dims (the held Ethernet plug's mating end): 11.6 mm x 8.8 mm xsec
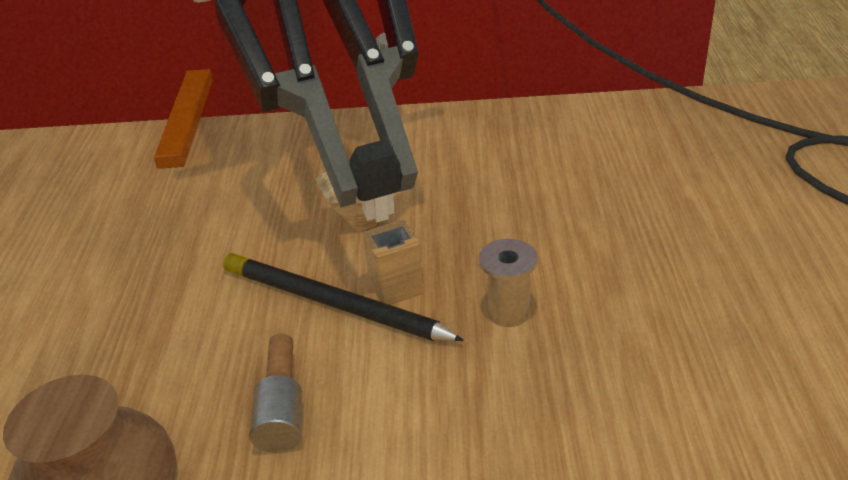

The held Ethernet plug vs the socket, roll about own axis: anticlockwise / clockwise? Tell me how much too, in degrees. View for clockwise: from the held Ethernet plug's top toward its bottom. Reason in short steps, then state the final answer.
Across its bottom, its midline runs from [364, 215] to [391, 207]
Matched to the socket, that would run from [365, 215] to [391, 207]
So it's rolled about 2° clockwise
Answer: 2° clockwise
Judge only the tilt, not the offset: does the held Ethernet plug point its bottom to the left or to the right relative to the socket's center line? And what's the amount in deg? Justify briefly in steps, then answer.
Bottom at [378, 211]
30 mm back along its center line: [374, 159]
If it were straight, that would be at [370, 149]
The difference has a component of 2.8 px to the right
At about 2.6 px/mm, that's 2.8 / 2.6 = 1.1 mm
Its top leans asin(1.1 / 30) = 2° that way, so its bottom points to the left
Answer: 2° left
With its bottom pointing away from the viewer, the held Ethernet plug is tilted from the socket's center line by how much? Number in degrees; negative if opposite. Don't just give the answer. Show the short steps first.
If it were straight, the held Ethernet plug would be seen about 54° from end-on
It's seen about 41° from end-on
Its top leans 54 - 41 = 13° toward the viewer, so its bottom points away from the viewer
Answer: 13
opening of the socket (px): [390, 237]
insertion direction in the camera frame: [0.07, 0.78, 0.62]
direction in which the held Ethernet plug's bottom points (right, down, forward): [0.01, 0.63, 0.77]
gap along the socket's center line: 14.3 mm
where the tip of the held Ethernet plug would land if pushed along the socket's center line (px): [381, 238]
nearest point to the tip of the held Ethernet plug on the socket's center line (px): [387, 210]
